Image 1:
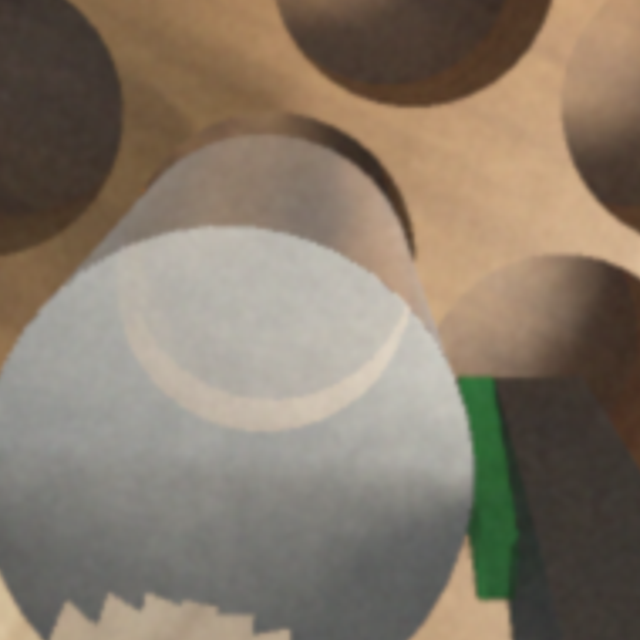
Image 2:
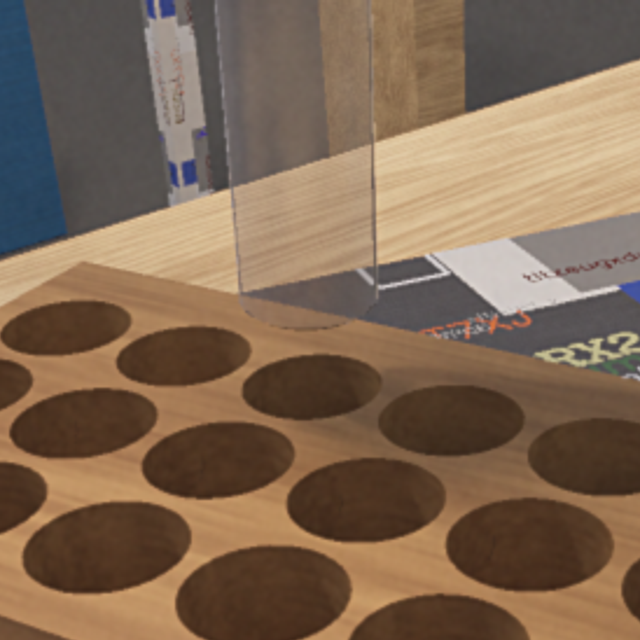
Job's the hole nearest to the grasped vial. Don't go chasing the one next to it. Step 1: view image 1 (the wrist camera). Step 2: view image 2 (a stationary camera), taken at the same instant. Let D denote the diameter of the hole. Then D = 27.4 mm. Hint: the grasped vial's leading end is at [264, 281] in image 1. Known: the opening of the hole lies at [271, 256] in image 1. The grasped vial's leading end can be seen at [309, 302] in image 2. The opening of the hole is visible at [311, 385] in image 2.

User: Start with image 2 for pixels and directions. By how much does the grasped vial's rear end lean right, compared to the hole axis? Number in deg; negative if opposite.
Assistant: 2
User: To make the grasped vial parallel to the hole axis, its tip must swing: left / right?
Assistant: right
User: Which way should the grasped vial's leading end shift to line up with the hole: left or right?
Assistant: left
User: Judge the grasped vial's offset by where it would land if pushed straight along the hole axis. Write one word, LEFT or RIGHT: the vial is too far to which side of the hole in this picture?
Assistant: RIGHT
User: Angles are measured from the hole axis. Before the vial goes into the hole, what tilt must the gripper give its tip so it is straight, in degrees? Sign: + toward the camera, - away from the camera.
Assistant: +2°
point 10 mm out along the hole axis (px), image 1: [273, 270]
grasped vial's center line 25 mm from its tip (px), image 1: [256, 320]
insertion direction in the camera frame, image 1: [-0.03, 0.00, 1.00]
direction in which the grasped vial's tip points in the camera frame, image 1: [0.01, 0.02, 1.00]
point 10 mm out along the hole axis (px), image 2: [307, 339]
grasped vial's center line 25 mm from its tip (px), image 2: [302, 173]
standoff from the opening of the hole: 18 mm
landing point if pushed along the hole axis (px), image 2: [316, 386]
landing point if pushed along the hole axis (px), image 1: [261, 255]
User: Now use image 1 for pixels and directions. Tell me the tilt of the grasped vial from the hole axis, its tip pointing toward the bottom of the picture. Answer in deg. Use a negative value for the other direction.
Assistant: 1
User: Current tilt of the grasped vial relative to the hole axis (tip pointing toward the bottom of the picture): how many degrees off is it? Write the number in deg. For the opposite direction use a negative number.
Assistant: 1
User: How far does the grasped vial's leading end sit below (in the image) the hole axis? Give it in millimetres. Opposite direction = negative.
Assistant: 0
